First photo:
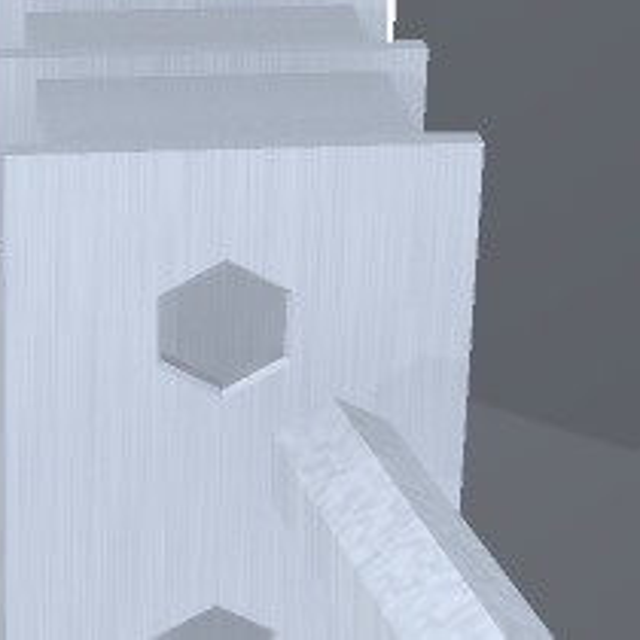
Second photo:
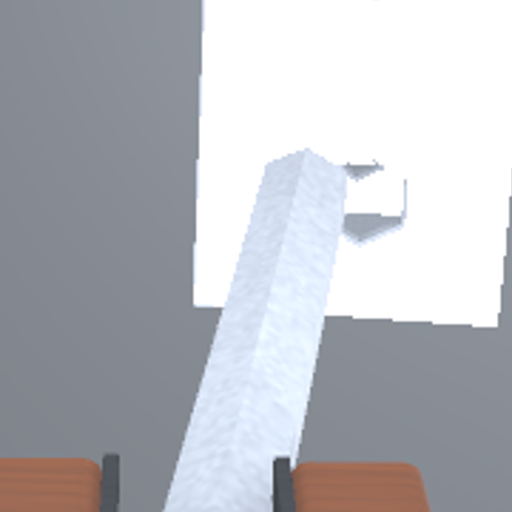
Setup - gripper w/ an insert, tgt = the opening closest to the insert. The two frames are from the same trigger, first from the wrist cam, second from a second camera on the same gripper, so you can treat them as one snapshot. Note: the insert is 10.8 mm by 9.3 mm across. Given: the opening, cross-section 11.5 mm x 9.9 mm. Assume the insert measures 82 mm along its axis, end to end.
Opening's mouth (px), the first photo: (225, 329)
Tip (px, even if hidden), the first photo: (328, 457)
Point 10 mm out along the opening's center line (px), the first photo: (244, 398)
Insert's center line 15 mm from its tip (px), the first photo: (392, 553)
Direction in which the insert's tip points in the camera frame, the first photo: [-0.18, -0.16, 0.97]
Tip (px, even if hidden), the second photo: (306, 183)
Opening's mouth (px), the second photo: (361, 201)
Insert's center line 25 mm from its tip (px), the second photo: (274, 316)
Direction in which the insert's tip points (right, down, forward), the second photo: [0.21, -0.42, 0.88]
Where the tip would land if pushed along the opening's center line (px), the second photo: (307, 151)
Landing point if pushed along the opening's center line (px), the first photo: (307, 393)
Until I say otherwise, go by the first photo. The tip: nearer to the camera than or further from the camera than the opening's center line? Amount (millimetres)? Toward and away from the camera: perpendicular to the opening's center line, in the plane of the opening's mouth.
7.8 mm further
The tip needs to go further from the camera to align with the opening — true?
No
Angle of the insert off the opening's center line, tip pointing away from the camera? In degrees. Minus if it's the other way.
5
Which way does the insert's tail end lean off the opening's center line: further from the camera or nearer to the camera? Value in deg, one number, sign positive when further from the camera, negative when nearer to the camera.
-5
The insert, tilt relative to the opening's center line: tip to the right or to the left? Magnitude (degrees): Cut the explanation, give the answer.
8° left
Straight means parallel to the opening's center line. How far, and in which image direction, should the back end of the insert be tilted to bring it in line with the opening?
8° to the left
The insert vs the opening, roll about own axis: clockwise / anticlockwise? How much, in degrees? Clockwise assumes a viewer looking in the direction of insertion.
1° anticlockwise
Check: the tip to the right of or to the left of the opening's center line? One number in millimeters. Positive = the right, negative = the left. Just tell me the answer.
4.8
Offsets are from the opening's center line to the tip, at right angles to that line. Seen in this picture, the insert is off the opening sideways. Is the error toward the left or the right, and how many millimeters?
Toward the right, 4.8 mm
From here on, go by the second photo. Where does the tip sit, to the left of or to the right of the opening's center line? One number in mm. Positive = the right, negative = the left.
-6.4
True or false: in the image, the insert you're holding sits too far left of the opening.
True
